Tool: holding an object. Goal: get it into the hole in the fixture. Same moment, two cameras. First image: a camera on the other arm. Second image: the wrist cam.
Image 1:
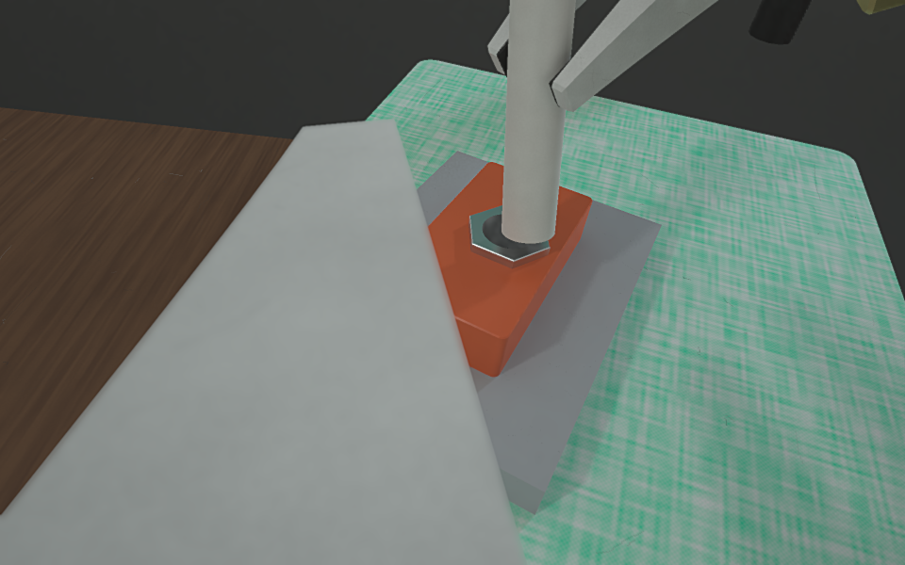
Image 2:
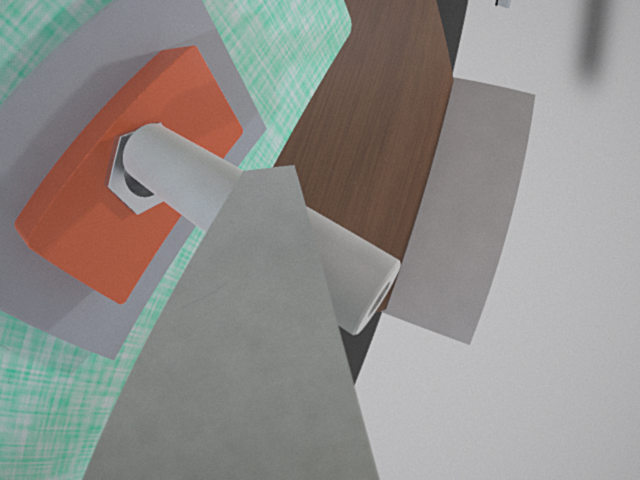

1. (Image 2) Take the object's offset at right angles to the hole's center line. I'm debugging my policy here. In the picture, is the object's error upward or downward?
Upward
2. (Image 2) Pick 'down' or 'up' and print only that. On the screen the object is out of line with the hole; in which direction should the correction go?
down
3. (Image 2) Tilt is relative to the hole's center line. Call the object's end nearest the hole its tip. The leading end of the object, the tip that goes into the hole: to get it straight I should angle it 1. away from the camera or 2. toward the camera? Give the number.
1
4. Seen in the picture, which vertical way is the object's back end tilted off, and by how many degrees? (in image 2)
Down, 12°
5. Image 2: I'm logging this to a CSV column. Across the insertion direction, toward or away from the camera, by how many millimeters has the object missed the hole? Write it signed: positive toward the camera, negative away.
8.2
